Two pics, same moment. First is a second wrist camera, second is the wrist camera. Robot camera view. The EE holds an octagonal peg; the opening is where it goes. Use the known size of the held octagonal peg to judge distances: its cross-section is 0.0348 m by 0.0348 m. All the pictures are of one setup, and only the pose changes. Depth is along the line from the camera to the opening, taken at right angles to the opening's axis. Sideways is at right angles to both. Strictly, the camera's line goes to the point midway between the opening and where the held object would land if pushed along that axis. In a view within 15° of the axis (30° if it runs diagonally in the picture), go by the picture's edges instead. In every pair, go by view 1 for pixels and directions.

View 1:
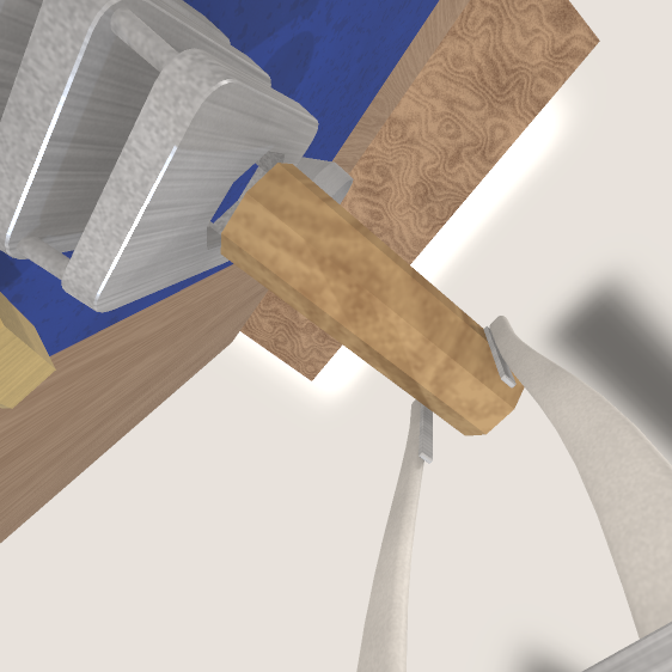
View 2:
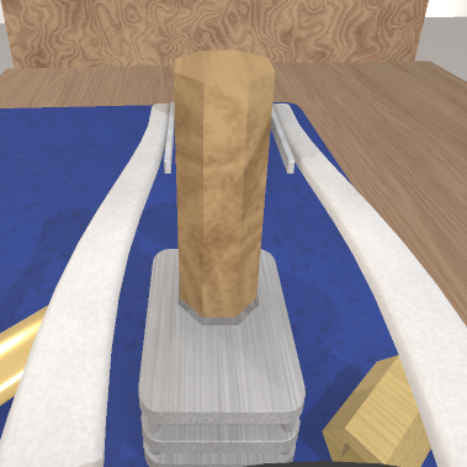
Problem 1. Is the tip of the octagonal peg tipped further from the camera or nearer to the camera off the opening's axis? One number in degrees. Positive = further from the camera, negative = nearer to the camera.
0
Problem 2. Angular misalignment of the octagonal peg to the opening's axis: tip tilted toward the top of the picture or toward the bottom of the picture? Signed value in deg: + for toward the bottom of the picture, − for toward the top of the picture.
0
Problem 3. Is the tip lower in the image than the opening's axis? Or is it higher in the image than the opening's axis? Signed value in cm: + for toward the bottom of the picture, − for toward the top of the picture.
0.0
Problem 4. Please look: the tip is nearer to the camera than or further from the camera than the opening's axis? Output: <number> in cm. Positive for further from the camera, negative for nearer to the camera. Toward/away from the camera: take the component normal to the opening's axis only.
0.0

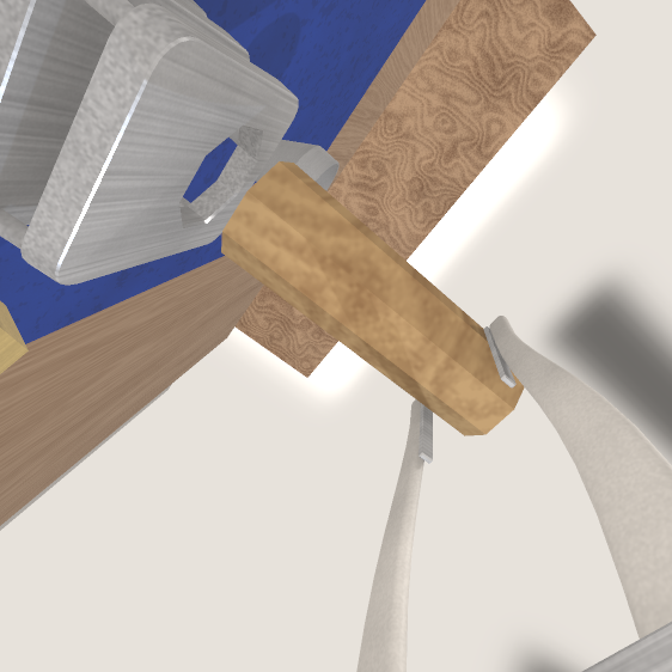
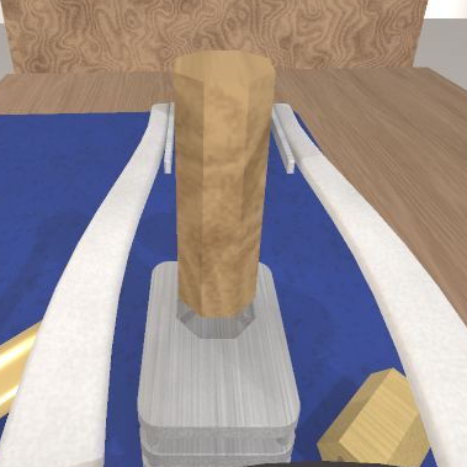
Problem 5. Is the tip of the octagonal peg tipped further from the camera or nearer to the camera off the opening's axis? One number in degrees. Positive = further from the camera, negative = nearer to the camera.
0
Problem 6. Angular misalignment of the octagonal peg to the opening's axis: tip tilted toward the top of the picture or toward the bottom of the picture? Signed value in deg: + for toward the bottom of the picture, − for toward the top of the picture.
0
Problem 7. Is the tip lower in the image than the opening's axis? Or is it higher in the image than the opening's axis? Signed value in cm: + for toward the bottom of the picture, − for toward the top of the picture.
0.0
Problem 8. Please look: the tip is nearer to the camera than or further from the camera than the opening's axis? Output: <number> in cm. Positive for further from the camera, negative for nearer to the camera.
0.0

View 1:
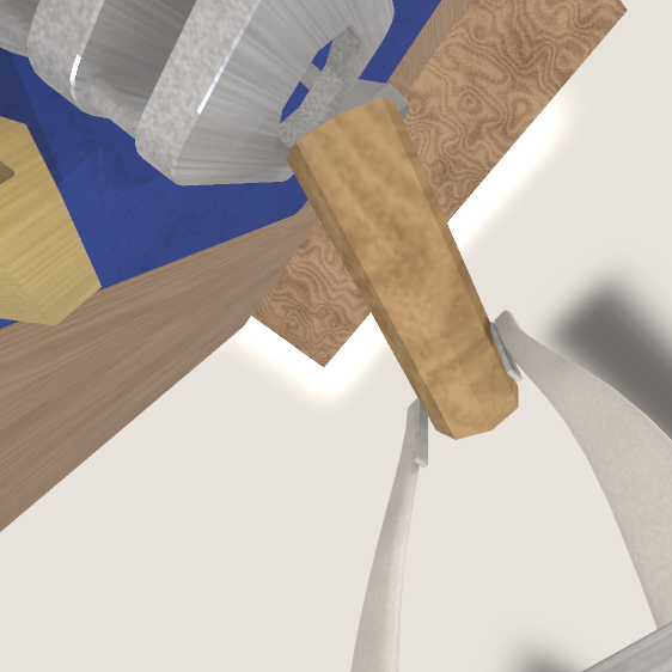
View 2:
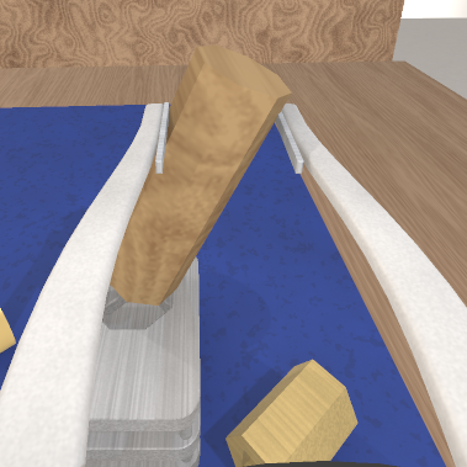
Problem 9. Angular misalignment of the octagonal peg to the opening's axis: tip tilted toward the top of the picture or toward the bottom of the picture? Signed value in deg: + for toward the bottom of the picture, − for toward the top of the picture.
-23
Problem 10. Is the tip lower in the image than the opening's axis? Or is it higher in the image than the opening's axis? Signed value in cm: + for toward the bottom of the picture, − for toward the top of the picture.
+0.3
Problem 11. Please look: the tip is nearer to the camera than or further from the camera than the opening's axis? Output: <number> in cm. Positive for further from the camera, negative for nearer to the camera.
+0.6
